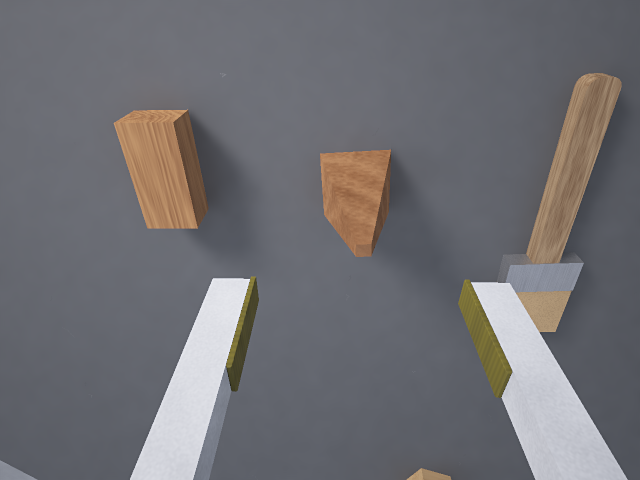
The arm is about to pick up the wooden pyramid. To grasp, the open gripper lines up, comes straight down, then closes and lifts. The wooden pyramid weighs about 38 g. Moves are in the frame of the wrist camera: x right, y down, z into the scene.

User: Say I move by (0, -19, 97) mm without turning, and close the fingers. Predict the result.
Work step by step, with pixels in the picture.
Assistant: Open fingertips: (284, 234) and (399, 236)
Their height above the table: 43 mm
Way in: clear.
The fingers overlap it by 19 mm from their tips.
Width at the pads: 23 mm
Once gripped, the pads press on it about 15° from head-on.
Weight: about 38 g
Center of mass: (357, 200), 10 mm horizontally from the middle of where it's gripped
The pads can hold that.
Answer: It's held firmly, and lifts cleanly.
